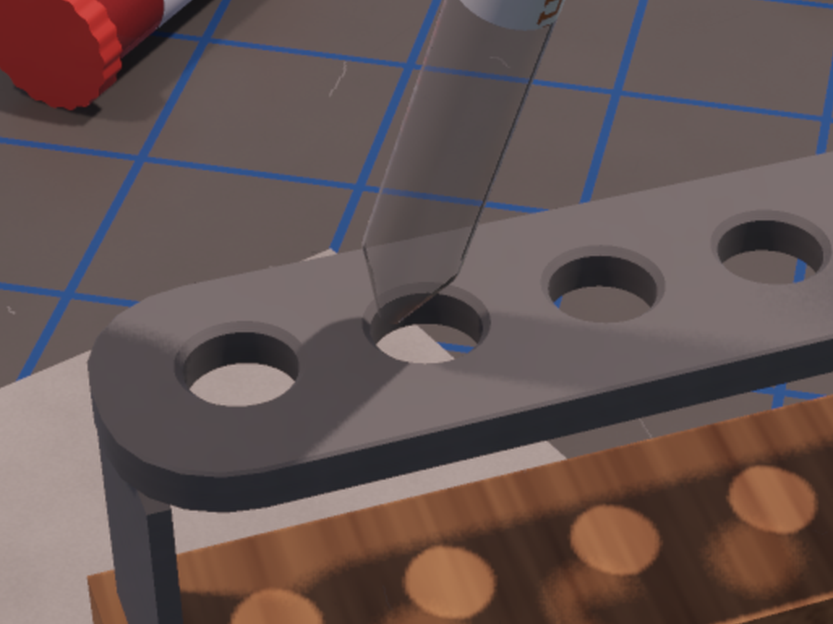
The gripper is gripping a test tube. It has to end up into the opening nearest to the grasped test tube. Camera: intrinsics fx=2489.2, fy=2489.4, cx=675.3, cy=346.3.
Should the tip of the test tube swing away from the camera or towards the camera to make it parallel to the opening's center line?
towards

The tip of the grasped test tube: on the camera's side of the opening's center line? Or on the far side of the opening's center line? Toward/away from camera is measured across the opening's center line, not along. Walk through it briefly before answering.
Tip at x=390, y=314, opening at x=426, y=321
Gap along the axis ≈ 2.6 mm
Pushed straight in, it lands at x=390, y=330
Its miss has a component of 8.3 px towards the camera
Scale that way ≈ 5.09 px/mm
Offset = 8.3 / 5.09 = 1.6 mm
Answer: camera's side

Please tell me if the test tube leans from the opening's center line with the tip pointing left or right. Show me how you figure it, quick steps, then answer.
Tip at x=390, y=314
30 mm back along its center line: x=452, y=141
If it were straight, that would be at x=385, y=114
The difference has a component of 66.8 px right
At about 8.67 px/mm, that's 66.8 / 8.67 = 7.7 mm
Its upper end leans asin(7.7 / 30) = 15° that way, so its tip points left
Answer: left

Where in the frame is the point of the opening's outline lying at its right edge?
x=482, y=321

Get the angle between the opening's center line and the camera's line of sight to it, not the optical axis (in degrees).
51°

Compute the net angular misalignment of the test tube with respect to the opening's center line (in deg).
17°

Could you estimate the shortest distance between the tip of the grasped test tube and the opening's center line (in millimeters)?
4.8 mm
